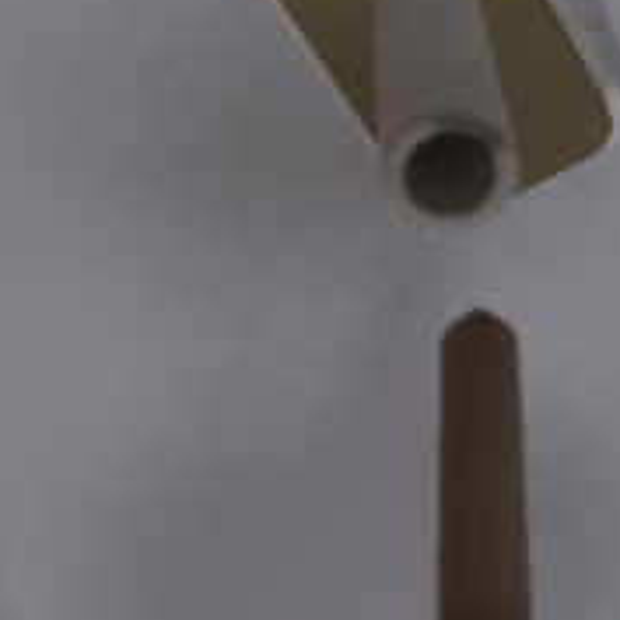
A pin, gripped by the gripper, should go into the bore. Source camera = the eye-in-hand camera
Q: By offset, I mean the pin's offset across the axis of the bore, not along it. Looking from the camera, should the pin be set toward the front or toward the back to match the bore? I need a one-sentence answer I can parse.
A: It should be set toward the front.
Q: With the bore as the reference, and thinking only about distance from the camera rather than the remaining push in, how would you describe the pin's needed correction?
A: Closer to the camera
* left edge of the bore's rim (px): (403, 182)
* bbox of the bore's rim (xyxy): [403, 133, 496, 216]
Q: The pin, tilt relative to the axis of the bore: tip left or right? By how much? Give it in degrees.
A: right, 4.7°
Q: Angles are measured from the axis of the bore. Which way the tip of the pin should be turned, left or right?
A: It should be turned to the left.
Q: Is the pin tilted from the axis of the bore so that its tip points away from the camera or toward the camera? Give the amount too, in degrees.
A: toward, 4.1°
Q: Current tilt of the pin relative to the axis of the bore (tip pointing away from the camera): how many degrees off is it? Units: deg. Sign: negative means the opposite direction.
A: -4.1
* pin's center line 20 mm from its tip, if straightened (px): (499, 447)
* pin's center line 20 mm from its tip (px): (481, 462)
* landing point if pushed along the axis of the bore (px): (471, 270)
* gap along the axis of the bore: 8.6 mm
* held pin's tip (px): (478, 316)
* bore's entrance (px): (450, 175)
